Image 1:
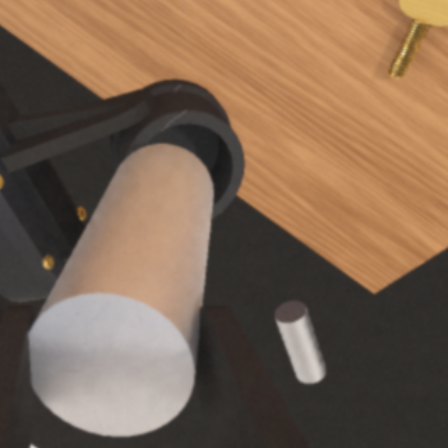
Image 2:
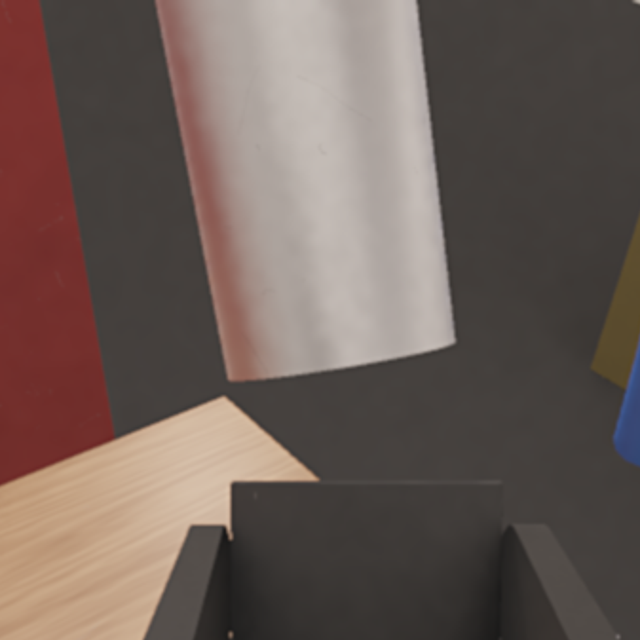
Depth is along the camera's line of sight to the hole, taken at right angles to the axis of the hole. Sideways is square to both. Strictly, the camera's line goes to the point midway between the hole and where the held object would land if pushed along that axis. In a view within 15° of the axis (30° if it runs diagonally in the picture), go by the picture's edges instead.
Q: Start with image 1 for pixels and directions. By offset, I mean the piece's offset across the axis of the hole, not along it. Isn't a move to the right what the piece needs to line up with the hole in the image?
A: Yes
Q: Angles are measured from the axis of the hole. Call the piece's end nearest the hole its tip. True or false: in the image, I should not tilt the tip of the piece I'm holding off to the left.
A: False
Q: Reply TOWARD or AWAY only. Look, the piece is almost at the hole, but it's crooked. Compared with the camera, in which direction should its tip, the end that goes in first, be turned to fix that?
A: TOWARD
